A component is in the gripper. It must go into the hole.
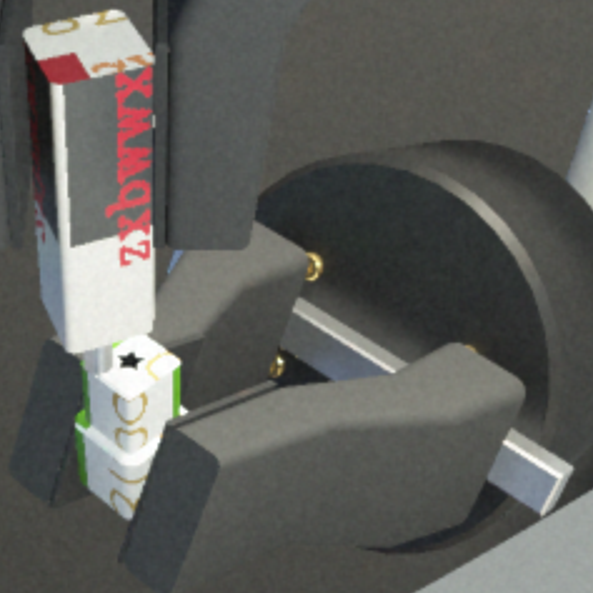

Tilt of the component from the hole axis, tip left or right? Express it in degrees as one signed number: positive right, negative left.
-1
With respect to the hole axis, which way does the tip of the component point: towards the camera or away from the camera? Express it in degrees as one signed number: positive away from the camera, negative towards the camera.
+1
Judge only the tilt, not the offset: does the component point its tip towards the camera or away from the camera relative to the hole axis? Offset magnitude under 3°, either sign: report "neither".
neither
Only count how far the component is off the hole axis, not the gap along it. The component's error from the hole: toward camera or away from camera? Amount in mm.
Toward camera, 3.9 mm.
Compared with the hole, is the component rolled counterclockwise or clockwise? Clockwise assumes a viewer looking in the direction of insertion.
clockwise
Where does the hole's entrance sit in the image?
(130, 360)
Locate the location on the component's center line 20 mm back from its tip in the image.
(94, 252)
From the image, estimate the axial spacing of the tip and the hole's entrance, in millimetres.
2.7
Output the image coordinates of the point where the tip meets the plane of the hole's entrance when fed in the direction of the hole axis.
(99, 384)
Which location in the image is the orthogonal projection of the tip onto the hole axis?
(129, 346)
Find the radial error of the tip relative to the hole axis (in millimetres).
5.6
